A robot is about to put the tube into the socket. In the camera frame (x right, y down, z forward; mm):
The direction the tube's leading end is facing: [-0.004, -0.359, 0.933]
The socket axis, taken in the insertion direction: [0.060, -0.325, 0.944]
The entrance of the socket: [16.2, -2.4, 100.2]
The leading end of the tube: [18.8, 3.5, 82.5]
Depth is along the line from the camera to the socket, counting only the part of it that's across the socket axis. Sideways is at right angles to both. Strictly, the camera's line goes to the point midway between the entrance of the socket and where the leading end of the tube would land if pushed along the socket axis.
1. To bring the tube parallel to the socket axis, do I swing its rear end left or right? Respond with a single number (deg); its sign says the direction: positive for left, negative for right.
3

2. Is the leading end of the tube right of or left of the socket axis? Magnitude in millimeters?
Right, 4 mm

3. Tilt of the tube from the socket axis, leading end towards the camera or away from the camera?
Towards
